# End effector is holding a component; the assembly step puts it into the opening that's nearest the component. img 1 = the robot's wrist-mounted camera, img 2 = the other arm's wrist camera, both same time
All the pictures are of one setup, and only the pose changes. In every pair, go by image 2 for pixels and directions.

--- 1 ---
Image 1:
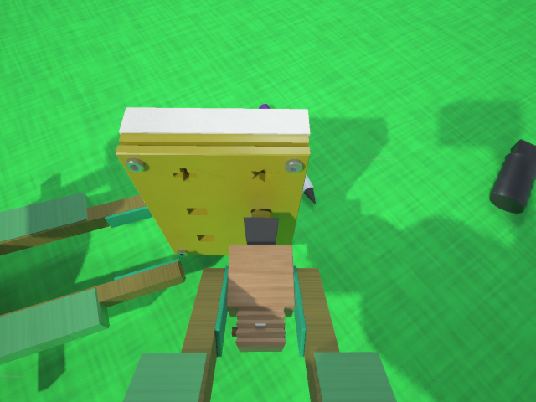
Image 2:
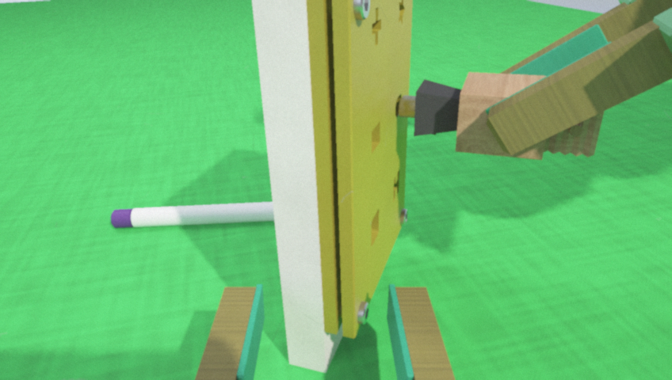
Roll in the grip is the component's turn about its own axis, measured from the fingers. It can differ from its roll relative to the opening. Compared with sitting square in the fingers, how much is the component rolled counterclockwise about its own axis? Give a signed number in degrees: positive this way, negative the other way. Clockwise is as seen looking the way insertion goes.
0

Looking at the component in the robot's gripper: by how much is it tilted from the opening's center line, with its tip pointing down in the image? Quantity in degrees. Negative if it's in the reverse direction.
0

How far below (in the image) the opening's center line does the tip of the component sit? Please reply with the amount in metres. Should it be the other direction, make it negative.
0.000

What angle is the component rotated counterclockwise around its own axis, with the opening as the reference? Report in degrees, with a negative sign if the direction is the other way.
0

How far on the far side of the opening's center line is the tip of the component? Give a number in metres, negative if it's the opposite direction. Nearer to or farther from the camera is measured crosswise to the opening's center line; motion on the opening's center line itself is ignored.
0.000

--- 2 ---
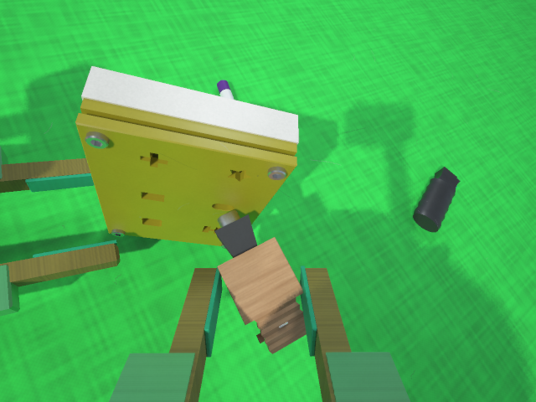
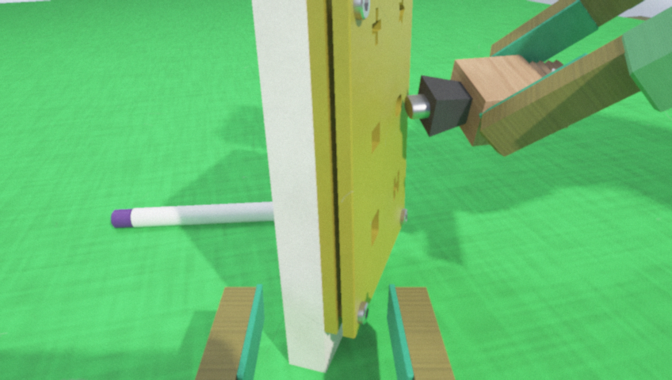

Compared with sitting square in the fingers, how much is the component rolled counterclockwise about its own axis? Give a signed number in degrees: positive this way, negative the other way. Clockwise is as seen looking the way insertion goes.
-2

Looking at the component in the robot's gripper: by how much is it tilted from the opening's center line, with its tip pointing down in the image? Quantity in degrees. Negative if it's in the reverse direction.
9

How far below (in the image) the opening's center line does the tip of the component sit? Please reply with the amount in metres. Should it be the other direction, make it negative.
0.000

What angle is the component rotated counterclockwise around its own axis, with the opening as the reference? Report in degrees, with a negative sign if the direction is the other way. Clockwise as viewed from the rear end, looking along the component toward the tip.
17

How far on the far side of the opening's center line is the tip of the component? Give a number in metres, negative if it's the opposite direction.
0.002

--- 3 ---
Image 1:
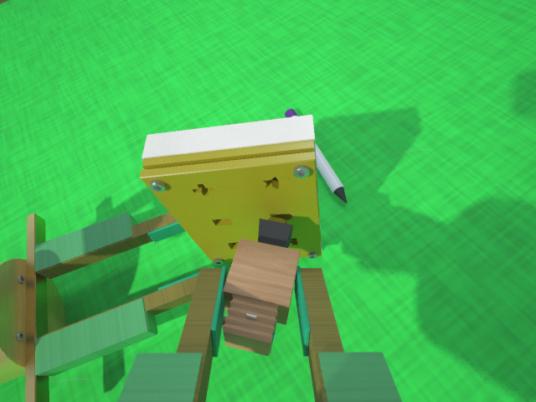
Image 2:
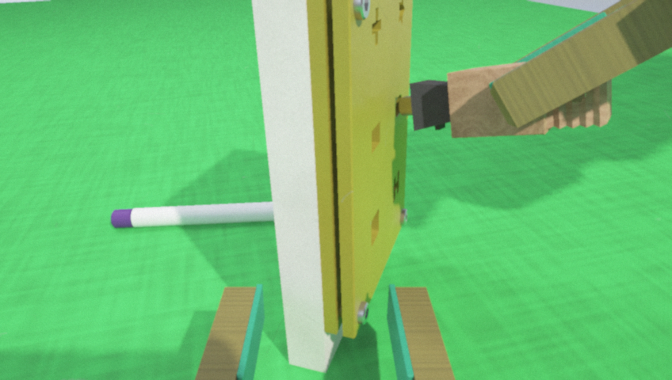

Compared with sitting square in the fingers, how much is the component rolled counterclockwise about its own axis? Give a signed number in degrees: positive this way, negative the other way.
-1

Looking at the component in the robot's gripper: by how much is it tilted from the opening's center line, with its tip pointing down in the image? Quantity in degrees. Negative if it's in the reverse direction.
8

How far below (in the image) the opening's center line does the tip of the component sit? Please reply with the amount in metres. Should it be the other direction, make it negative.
0.000

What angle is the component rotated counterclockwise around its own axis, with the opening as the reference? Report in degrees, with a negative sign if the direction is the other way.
-10

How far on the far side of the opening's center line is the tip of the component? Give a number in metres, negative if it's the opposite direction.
-0.002

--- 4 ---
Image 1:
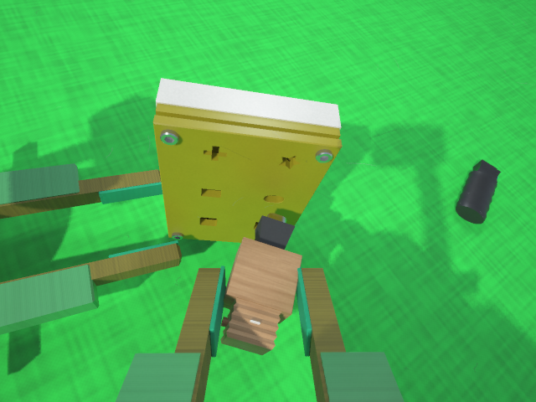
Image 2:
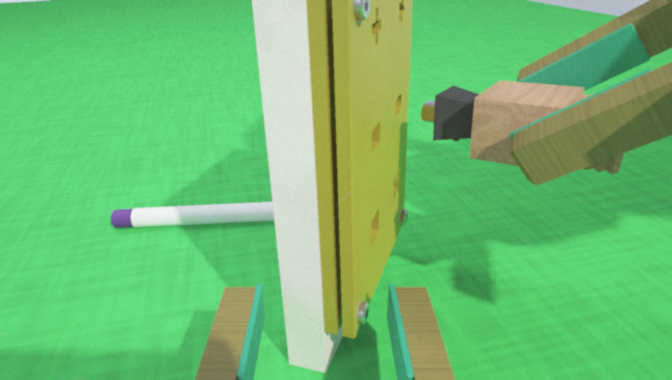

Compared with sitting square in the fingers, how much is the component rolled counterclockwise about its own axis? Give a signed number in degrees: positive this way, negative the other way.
-13

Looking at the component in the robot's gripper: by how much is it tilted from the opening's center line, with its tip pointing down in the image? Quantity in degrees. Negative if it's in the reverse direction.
-3

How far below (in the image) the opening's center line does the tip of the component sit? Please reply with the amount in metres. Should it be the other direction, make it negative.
0.001

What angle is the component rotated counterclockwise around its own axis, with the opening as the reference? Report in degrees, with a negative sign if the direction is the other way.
-3

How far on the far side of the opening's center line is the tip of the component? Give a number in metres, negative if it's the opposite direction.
0.002

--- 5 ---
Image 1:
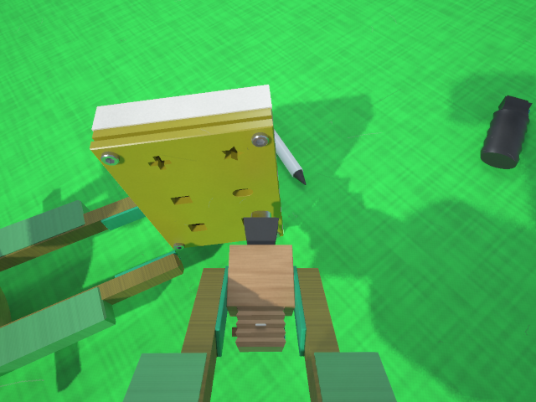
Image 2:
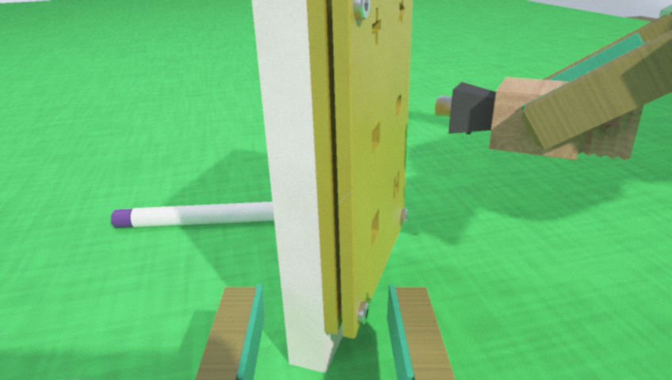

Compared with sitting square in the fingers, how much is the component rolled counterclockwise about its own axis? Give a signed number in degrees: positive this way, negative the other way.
0

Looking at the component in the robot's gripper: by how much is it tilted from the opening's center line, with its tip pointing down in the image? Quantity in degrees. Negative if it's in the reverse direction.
-2

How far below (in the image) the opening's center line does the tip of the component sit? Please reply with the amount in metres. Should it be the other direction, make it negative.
-0.001

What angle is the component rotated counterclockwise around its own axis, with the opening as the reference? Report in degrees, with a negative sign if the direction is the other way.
-5

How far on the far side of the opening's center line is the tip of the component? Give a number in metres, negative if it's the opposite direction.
0.008

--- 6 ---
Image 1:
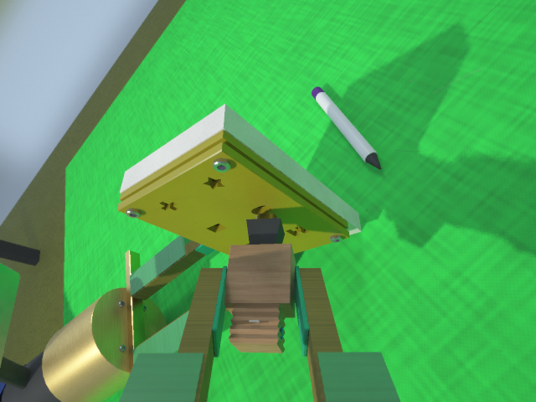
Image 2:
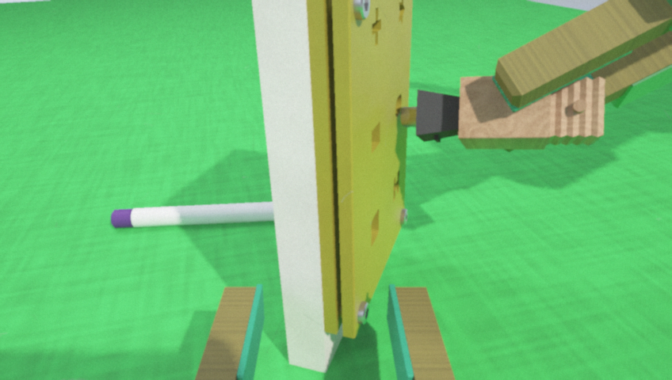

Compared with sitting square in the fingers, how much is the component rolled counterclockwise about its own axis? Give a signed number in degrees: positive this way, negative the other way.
11

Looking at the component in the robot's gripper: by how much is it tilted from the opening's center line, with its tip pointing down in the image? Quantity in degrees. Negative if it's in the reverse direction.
6

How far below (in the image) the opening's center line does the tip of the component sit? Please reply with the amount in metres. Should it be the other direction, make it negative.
0.004

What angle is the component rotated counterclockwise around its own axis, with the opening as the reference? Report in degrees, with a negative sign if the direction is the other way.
-29

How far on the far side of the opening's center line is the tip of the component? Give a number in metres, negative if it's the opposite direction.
0.001
